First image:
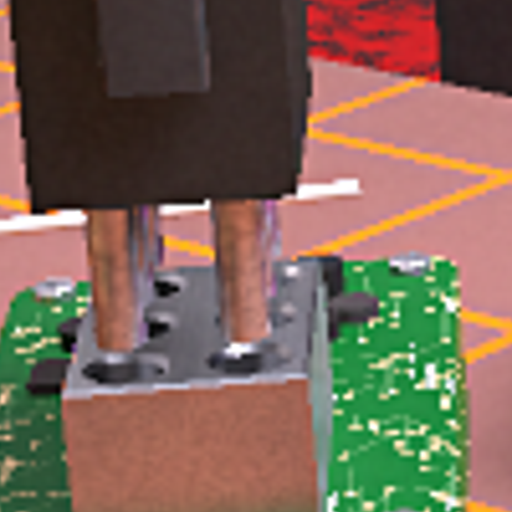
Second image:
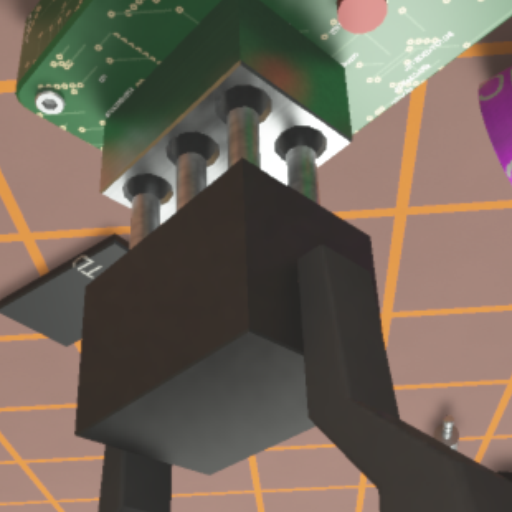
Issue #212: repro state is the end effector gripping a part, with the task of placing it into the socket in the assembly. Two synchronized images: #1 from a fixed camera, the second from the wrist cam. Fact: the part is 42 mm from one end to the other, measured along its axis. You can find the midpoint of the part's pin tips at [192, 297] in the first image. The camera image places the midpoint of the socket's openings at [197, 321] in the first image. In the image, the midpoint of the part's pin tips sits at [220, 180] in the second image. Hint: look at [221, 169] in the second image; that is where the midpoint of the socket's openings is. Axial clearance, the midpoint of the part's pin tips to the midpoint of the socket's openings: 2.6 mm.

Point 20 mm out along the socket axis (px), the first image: [178, 133]
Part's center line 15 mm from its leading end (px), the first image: [179, 156]
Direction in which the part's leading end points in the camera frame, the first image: [0.02, 0.96, 0.29]
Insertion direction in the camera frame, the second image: [-0.02, -0.88, 0.47]
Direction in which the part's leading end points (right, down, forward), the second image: [-0.03, -0.89, 0.46]
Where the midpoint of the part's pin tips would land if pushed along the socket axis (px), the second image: [220, 168]
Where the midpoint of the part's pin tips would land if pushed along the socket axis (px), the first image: [194, 321]

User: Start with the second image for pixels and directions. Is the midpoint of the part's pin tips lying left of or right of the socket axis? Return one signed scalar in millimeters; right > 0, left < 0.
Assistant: -0.2
